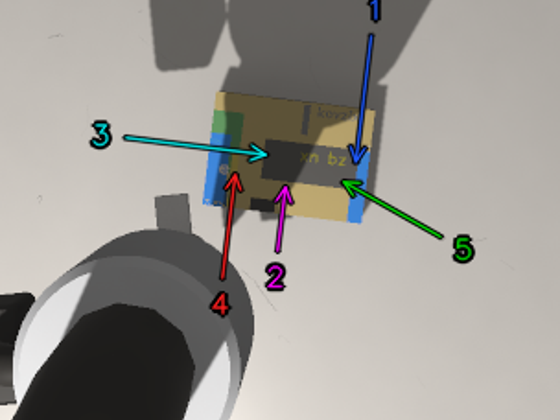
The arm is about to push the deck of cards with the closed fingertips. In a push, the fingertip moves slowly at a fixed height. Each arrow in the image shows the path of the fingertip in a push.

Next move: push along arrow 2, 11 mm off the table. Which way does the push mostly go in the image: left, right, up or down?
up

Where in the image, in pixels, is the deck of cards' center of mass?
[289, 156]

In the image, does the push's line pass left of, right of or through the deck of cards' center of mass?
Through it

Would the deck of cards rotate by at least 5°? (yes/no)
no
